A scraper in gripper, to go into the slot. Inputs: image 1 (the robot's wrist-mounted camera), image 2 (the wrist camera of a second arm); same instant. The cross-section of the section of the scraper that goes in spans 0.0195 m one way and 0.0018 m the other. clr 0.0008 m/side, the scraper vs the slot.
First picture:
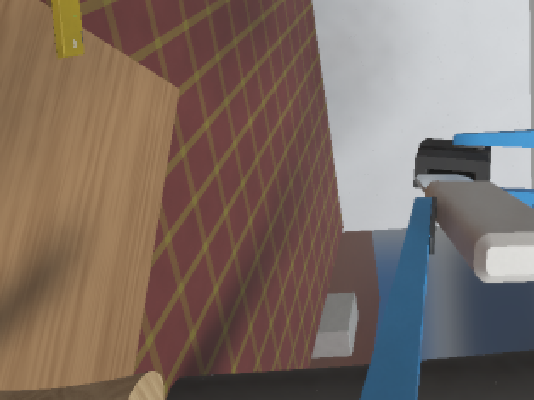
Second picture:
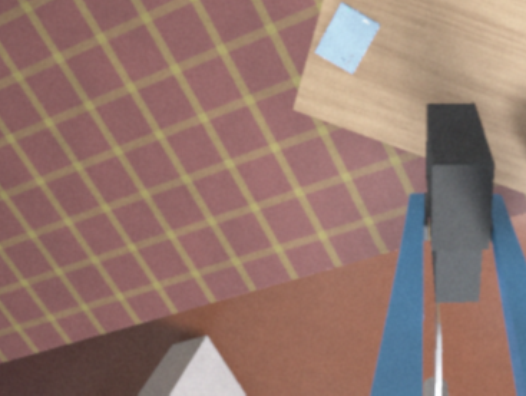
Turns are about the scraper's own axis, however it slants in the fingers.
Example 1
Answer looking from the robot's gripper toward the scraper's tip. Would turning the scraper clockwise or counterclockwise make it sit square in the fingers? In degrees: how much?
0°
